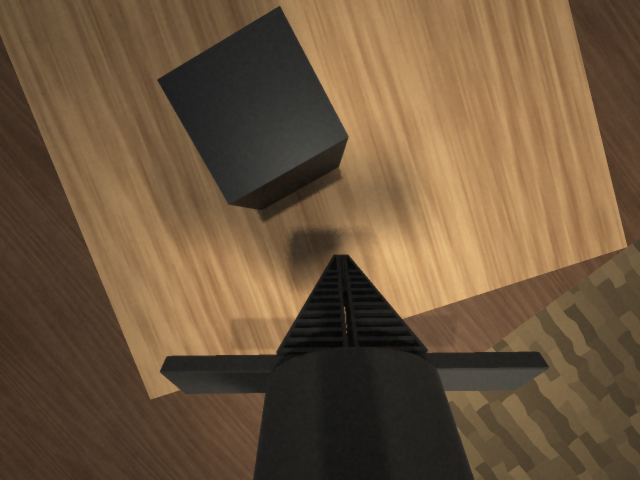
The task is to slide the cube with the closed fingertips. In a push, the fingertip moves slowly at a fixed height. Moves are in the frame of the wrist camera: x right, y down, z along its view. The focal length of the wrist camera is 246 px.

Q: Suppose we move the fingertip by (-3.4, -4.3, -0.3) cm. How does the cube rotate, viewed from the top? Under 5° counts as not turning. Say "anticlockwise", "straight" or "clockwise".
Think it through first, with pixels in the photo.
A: The push goes from (340, 262) to (277, 183).
In the photo, it goes mostly up.
The center of mass is at (268, 133). Projected to the push's height, it's at (274, 142).
The push's line passes left of the center of mass.
Pushing up, left of the center of mass, turns it clockwise.
Answer: clockwise
